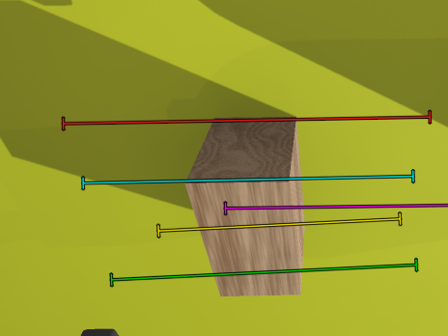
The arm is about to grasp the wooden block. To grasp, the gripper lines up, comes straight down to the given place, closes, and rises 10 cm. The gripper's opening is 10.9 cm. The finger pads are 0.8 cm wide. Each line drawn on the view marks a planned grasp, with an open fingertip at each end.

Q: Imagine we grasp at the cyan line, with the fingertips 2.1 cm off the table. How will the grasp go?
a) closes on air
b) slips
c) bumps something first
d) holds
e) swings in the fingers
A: d
